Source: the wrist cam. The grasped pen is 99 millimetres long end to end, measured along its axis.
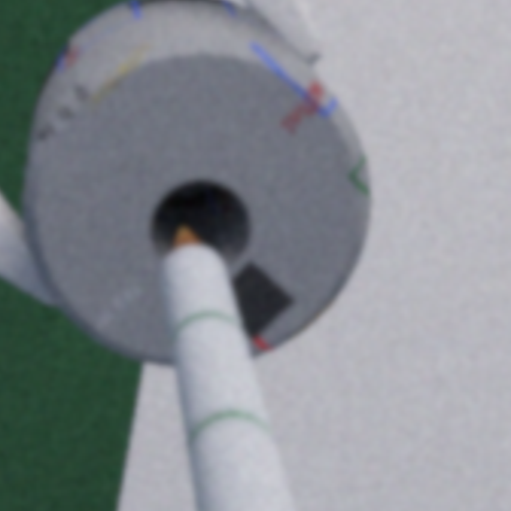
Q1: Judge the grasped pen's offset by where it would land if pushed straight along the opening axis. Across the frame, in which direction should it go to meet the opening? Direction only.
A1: right
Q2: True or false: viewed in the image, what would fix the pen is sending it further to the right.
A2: True
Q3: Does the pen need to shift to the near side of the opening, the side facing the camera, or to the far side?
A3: far
